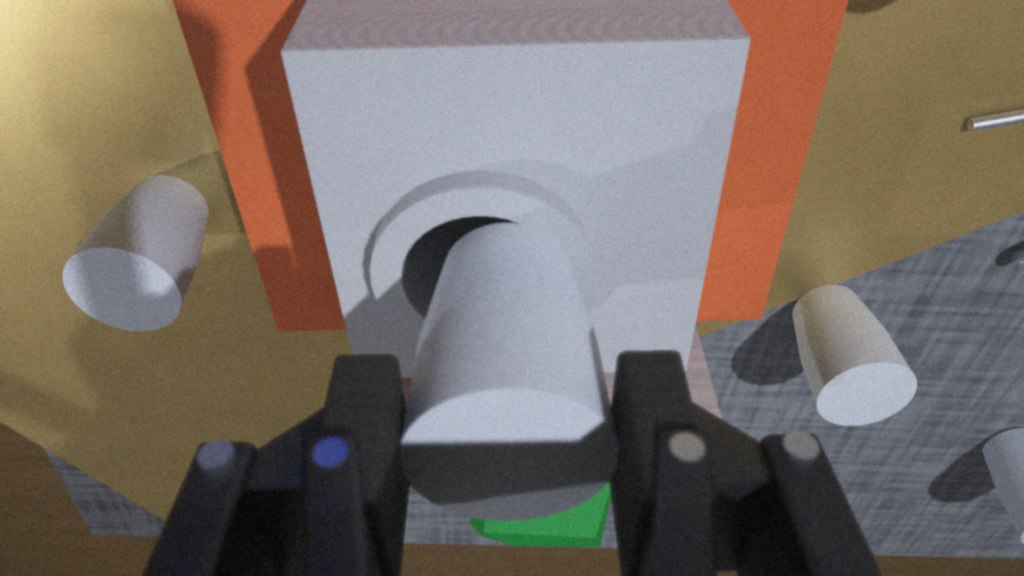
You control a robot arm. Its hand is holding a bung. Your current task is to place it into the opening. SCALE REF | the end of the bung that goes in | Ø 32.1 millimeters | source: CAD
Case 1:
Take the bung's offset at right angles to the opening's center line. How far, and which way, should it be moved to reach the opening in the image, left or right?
5.0 mm left
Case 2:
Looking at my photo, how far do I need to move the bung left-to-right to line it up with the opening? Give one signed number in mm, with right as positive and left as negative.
-5.0 mm
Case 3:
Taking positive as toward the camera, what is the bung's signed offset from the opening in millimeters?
+2.2 mm
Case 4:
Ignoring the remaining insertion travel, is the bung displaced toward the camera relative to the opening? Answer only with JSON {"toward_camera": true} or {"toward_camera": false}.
{"toward_camera": true}
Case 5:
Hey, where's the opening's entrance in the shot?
(481, 280)
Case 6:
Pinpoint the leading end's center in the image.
(506, 273)
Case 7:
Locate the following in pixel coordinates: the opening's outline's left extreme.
(401, 280)
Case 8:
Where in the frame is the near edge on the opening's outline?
(481, 215)
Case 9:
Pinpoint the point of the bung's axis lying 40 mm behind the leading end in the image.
(508, 434)
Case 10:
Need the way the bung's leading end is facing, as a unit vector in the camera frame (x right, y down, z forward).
[-0.01, -0.66, 0.75]
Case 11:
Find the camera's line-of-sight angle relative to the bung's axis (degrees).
40.3°
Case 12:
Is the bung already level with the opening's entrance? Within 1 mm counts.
Yes
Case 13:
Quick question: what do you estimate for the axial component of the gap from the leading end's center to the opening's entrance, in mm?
0.2 mm
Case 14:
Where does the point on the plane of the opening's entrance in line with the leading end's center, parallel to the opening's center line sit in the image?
(506, 272)
